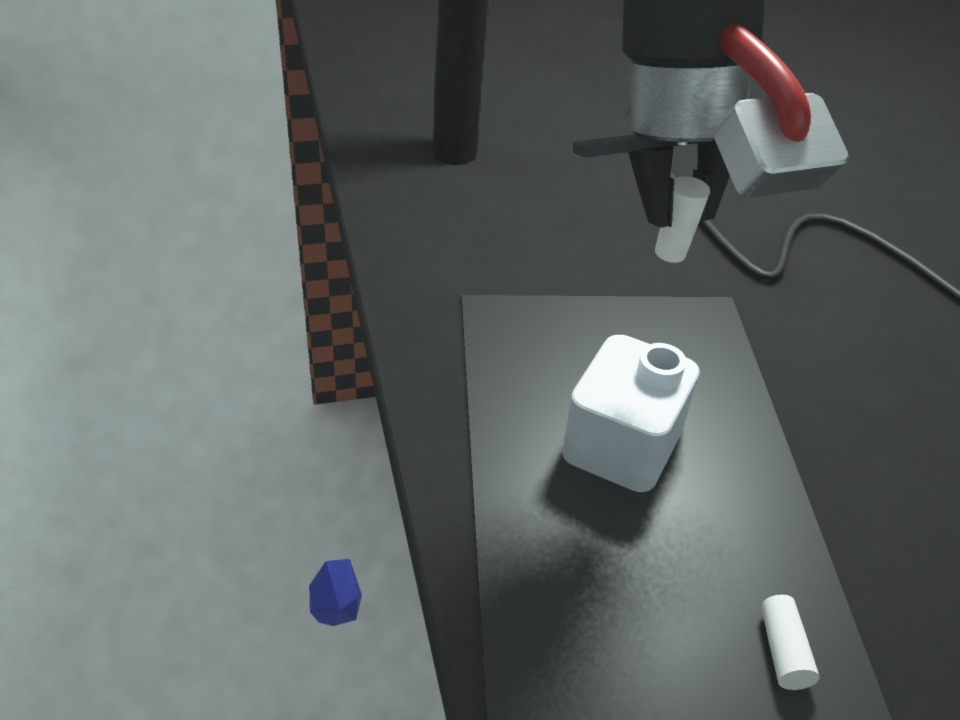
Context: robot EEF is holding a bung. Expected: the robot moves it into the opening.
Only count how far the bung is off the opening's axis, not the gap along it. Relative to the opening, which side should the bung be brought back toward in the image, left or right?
Right
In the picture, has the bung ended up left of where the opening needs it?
Yes
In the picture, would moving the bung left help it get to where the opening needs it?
No
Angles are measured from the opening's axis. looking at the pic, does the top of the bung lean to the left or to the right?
right
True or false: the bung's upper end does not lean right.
false
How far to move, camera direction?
13.4 mm toward the camera.
